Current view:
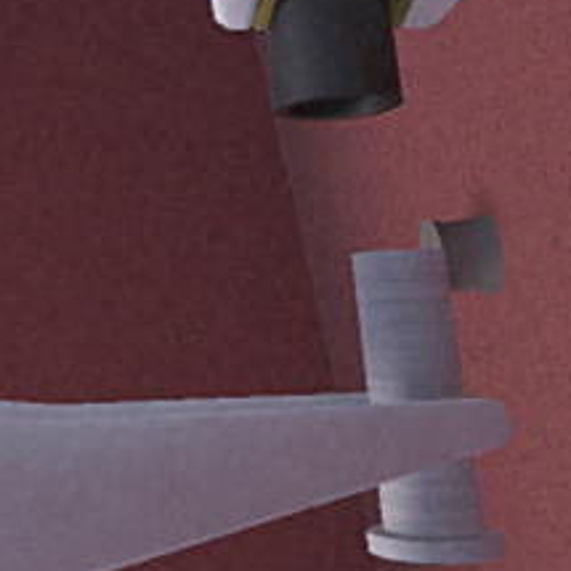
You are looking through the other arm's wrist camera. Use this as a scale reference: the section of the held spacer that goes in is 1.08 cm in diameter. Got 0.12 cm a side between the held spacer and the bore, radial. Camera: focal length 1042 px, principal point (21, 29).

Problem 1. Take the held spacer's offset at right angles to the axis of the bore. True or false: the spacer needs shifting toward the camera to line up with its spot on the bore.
False
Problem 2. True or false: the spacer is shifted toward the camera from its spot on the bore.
True
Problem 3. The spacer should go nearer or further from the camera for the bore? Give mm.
Further, 13 mm.
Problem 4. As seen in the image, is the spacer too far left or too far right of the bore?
Too far right
